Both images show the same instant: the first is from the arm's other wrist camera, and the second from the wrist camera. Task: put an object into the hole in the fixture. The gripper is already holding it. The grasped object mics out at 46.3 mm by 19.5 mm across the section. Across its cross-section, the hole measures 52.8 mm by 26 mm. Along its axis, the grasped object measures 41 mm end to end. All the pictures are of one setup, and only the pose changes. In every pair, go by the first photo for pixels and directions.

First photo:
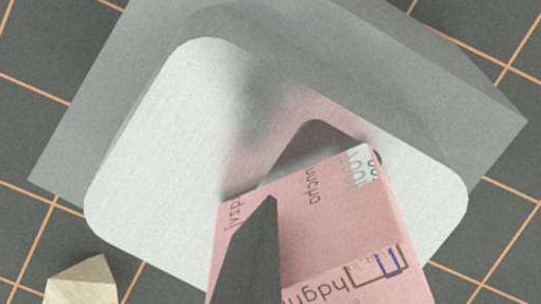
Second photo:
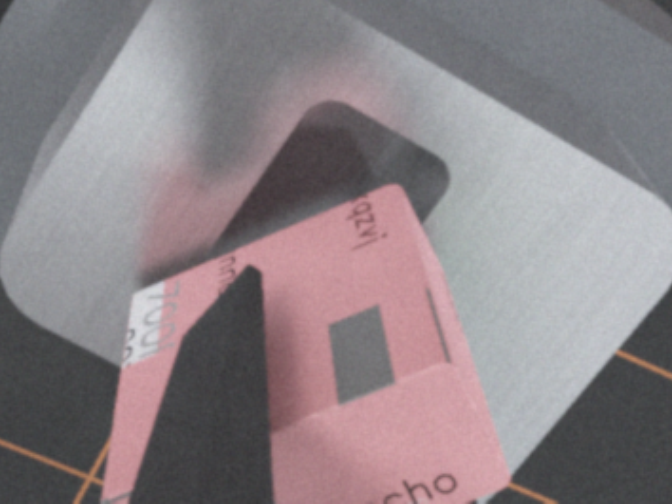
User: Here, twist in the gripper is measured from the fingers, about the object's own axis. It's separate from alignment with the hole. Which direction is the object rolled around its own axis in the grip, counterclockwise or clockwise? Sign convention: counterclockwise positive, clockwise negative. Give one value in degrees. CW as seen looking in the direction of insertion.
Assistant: -26
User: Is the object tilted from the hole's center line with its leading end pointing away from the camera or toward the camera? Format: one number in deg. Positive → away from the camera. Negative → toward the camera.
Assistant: 0
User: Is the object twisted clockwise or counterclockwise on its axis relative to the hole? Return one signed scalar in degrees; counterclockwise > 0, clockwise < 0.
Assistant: -32
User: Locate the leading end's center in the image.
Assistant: (305, 202)
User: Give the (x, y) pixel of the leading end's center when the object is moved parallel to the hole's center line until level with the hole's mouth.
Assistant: (304, 196)

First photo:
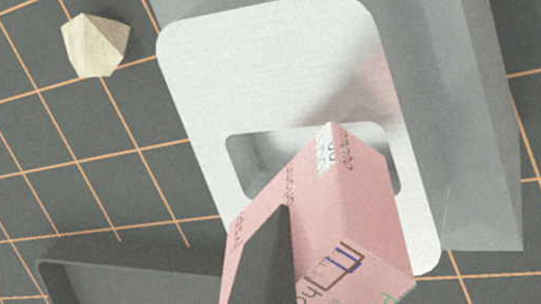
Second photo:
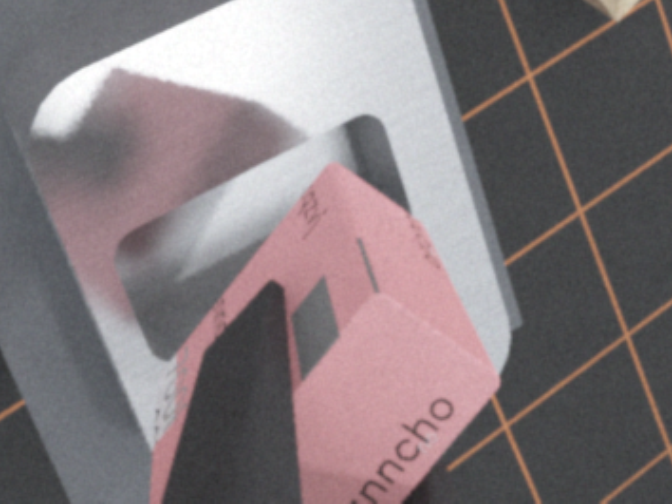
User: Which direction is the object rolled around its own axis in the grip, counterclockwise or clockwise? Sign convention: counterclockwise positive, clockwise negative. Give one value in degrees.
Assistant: 1
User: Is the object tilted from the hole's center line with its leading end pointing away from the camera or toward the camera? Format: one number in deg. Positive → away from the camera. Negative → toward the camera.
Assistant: 6
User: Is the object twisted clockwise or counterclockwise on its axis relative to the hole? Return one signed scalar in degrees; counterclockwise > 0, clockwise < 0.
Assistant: 33
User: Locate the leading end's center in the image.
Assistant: (304, 193)
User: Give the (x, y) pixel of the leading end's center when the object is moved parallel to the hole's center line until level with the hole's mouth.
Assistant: (320, 157)

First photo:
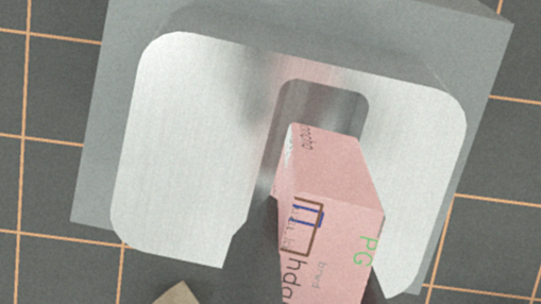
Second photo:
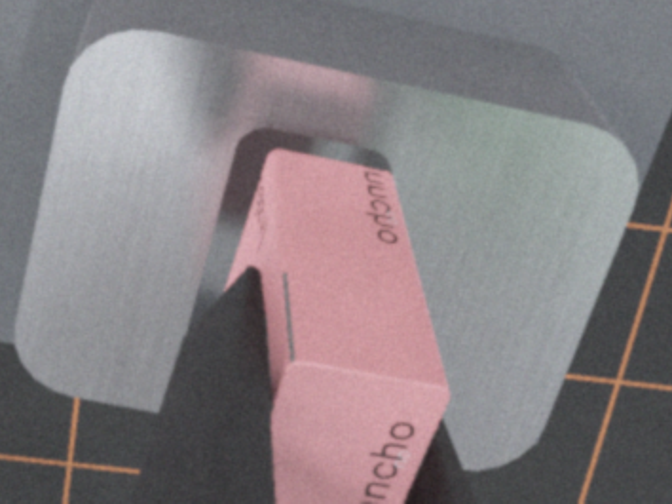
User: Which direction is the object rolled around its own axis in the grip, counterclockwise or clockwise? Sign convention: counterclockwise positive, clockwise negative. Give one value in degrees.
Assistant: 24
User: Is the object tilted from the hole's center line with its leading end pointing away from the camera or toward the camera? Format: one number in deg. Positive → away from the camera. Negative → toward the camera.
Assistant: 5
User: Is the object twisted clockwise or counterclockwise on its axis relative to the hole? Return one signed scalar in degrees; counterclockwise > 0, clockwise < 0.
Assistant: -1
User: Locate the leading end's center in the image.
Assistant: (303, 206)
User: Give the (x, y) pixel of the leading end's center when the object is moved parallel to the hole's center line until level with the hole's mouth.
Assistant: (301, 188)

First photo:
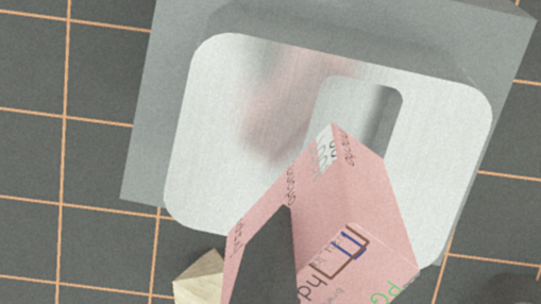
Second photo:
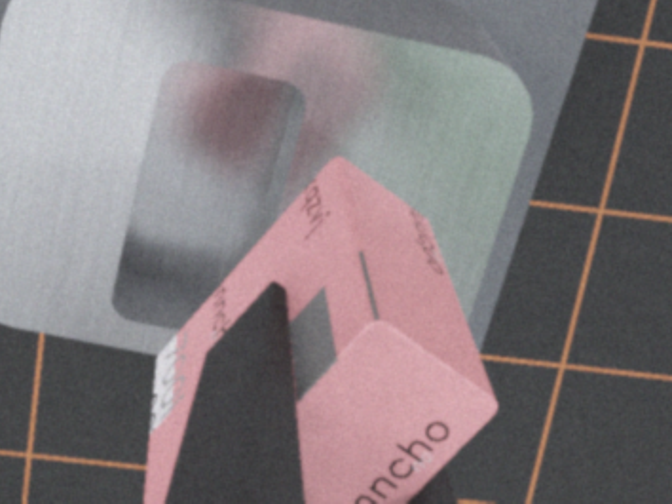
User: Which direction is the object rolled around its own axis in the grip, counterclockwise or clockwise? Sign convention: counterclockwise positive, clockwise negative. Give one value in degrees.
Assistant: 0
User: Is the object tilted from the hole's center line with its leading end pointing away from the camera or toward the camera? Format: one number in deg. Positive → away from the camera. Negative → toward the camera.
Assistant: 0
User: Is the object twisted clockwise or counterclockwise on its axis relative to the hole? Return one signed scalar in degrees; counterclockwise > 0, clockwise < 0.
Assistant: -25
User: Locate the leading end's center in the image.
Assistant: (303, 199)
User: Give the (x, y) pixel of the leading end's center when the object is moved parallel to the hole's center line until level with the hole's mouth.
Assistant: (299, 150)

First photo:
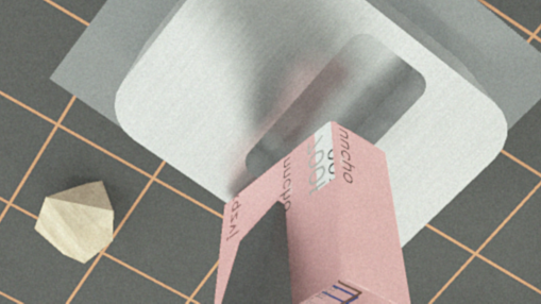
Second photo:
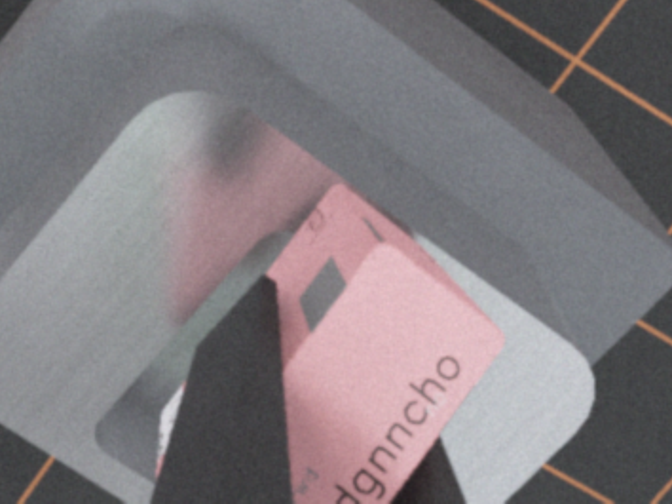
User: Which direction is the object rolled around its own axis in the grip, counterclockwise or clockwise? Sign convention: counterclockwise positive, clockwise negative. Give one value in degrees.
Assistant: -1
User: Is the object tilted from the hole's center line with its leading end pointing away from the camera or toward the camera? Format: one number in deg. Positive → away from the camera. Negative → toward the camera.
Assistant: -18
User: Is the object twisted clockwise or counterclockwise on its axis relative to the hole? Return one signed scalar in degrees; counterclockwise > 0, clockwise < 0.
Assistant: 0
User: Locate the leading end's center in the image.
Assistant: (301, 181)
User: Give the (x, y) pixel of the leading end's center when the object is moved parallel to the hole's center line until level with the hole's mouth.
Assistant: (299, 165)

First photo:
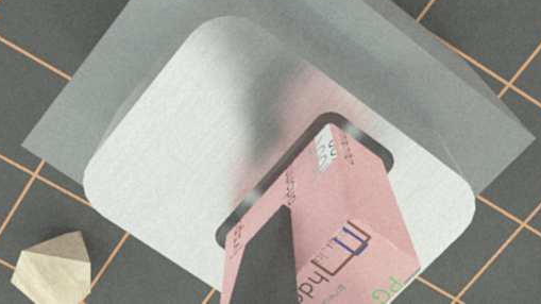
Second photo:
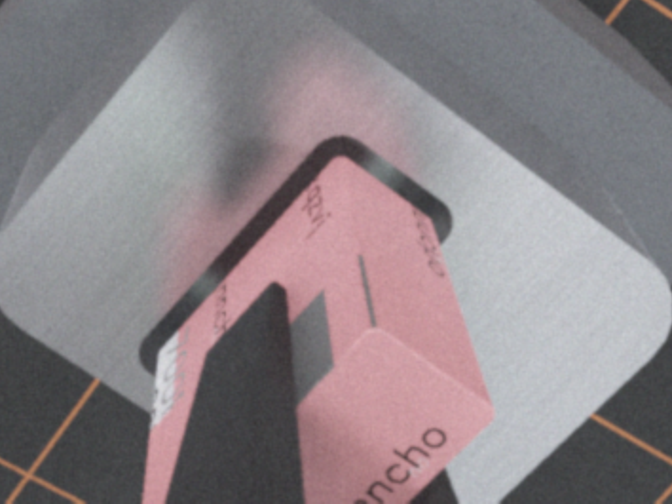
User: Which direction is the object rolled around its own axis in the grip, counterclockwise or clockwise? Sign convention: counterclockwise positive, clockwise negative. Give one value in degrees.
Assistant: 0
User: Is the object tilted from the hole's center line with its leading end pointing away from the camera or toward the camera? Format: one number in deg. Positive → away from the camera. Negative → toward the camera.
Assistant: 0
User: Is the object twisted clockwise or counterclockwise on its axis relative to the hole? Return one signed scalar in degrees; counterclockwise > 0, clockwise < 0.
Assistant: 0
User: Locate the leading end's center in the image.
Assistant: (302, 200)
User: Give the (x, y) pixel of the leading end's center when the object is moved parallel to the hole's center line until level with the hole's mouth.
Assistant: (302, 200)
